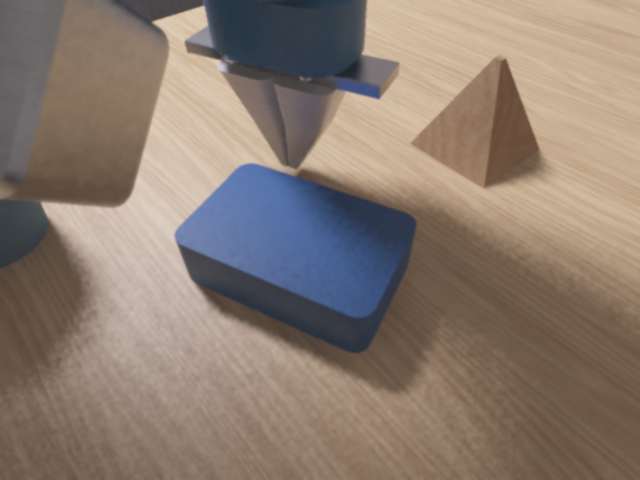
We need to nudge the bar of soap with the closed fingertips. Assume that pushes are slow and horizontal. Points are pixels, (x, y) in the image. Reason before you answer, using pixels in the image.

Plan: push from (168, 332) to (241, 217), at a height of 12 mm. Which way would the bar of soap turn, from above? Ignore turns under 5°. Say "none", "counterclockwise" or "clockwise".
Center of mass: (297, 248)
Looking along the push, its line passes 30 mm left of the center of mass.
Pushing on the left turns it clockwise.
Answer: clockwise
